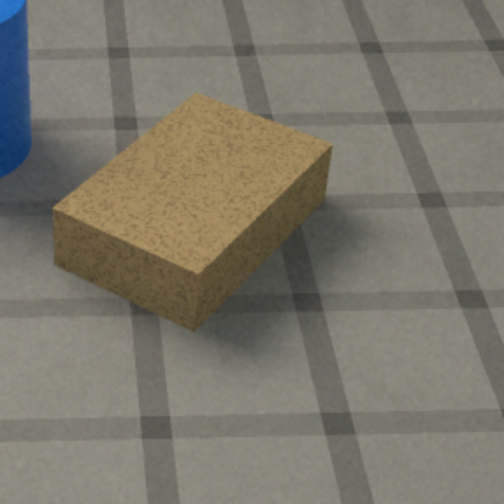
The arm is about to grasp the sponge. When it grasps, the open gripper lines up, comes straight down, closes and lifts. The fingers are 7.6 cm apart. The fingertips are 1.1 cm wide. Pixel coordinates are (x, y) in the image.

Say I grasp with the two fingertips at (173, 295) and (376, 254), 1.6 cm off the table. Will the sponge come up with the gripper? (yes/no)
no
